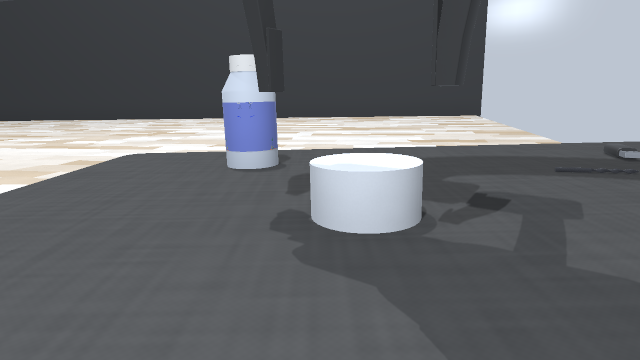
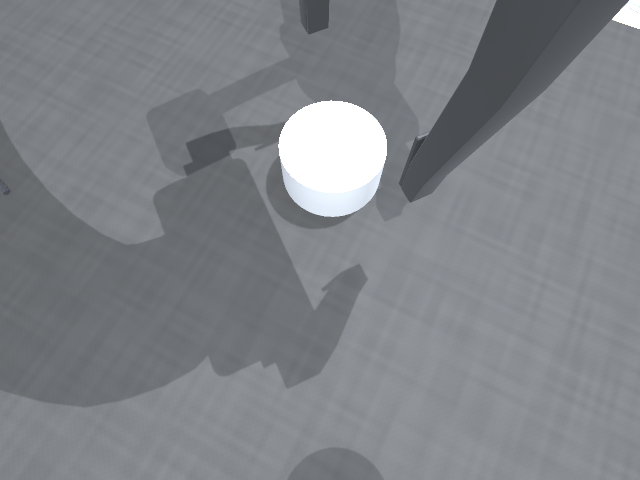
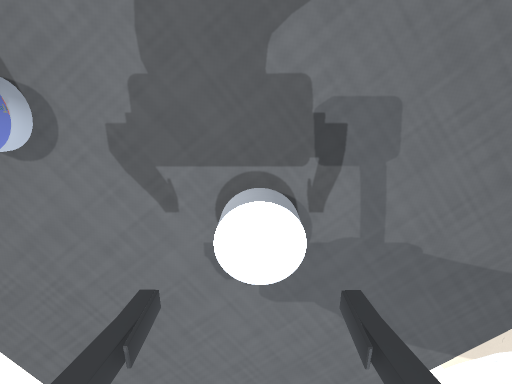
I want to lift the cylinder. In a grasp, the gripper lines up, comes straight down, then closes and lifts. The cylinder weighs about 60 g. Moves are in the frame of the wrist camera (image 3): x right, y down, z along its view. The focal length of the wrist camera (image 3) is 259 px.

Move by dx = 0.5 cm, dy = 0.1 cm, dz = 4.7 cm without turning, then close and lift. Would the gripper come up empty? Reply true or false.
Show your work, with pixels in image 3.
Open fingertips: [193, 271] and [324, 271]
Their height above the table: 1.8 cm
Way in: clear.
The fingers overlap it by 1.0 cm from their tips.
They meet a corner or a slope.
That's too steep for friction to hold.
Answer: true

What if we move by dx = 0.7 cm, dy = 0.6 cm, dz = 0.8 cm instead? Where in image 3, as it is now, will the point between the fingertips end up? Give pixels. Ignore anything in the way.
[264, 304]

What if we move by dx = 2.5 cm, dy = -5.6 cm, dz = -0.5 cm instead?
[305, 181]

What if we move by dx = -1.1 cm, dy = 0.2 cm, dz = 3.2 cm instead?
[232, 279]
